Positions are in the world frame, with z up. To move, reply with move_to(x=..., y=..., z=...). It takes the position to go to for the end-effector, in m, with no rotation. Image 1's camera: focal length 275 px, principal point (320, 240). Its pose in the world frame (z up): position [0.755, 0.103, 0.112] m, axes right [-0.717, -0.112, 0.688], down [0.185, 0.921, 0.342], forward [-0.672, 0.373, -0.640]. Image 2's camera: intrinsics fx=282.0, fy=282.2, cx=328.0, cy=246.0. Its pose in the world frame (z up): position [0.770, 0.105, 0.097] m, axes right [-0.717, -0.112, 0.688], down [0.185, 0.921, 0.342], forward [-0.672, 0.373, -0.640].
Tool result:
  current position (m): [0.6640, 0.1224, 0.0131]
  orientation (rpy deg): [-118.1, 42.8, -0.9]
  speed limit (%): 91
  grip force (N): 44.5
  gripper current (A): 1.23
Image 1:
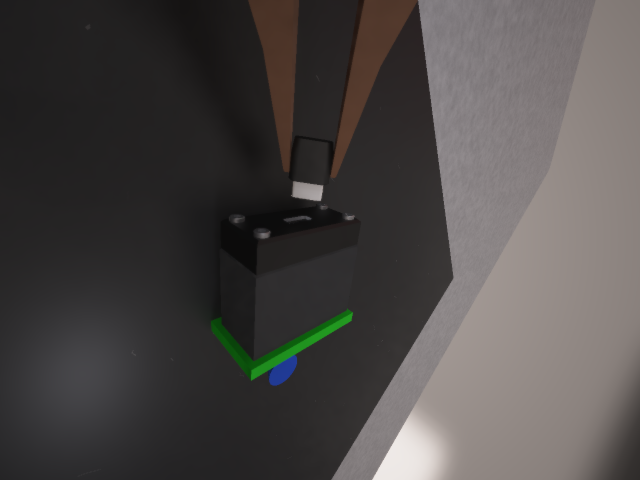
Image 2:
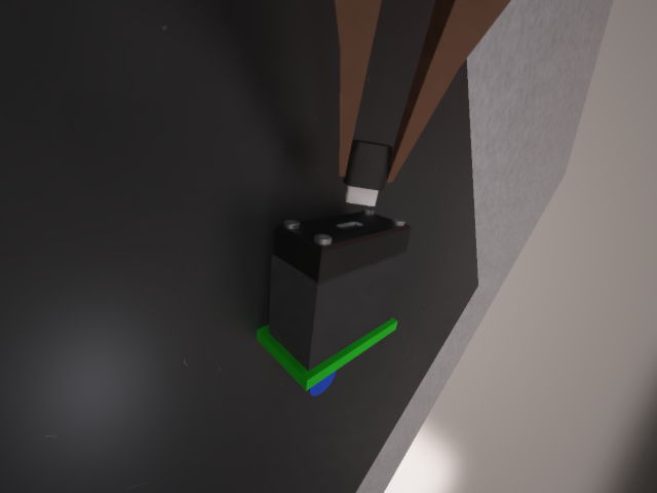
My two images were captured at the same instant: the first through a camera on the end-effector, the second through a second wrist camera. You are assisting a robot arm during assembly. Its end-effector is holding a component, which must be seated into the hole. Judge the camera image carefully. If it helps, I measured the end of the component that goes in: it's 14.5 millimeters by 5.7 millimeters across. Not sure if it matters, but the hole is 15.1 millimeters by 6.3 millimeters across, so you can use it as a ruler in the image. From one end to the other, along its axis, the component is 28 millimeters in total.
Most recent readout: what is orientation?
[-118.1, 42.8, -0.9]

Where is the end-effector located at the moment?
[0.6640, 0.1224, 0.0131]
